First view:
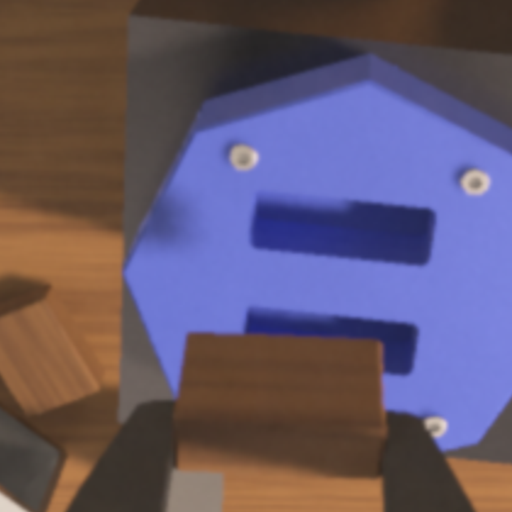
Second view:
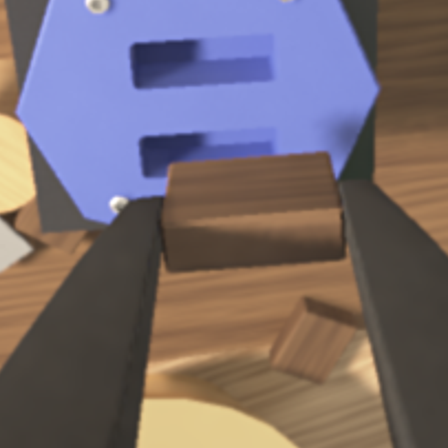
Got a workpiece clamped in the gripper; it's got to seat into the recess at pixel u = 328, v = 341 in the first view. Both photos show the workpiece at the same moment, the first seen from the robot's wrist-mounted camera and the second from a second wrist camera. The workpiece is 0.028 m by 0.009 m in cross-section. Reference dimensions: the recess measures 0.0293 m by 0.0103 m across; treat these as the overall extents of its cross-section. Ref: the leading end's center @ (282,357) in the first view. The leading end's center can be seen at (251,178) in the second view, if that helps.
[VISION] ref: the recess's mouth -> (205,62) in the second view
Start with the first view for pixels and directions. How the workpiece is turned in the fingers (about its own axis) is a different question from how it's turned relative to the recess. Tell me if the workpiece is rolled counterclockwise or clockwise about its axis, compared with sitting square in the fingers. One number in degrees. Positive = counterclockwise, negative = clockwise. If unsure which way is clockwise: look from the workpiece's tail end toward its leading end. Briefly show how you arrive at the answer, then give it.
Across its leading end, its midline runs from (191,353) to (373,361)
Square in the fingers, that would run from (191,353) to (373,361)
So it's rolled about 0°
Answer: 0
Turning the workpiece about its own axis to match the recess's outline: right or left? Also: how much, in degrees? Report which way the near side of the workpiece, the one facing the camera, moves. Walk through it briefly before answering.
Across its leading end, its midline runs from (191,353) to (373,361)
Matched to the recess, that would run from (191,350) to (373,364)
So it's rolled about 2° left
Answer: 2 deg right
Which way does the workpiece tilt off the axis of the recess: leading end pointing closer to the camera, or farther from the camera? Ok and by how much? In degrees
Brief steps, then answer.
If it were straight, the workpiece would be seen about 31° from end-on
It's seen about 37° from end-on
Its tail end leans 37 - 31 = 6° farther from the camera, so its leading end points closer to the camera
Answer: 6 deg closer
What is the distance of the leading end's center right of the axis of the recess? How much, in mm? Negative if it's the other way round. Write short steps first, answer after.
Leading end at (282,357), recess at (328,341)
Gap along the axis ≈ 25.2 mm
Pushed straight in, it lands at (293,278)
Its miss has a component of 41.6 px left
Scale that way ≈ 6.08 px/mm
Offset = 41.6 / 6.08 = 6.8 mm
Answer: -6.8
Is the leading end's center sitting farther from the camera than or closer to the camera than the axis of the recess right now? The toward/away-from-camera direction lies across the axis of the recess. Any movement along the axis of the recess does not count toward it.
Closer
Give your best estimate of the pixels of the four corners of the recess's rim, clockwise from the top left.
(243,304), (420,323), (412,377), (239,358)
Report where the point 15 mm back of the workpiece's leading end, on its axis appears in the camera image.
(279,423)
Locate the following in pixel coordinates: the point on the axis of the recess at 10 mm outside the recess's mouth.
(326,372)
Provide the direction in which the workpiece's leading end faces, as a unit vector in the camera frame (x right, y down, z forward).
[0.02, -0.57, 0.82]
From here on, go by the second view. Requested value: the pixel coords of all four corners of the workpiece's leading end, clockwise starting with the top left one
(173,164), (325,152), (328,191), (178,203)
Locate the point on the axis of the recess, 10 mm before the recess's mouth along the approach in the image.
(206,85)
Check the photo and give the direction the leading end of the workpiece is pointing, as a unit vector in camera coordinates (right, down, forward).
[0.00, -0.29, 0.96]
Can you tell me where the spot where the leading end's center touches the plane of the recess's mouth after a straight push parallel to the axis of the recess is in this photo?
(241,108)
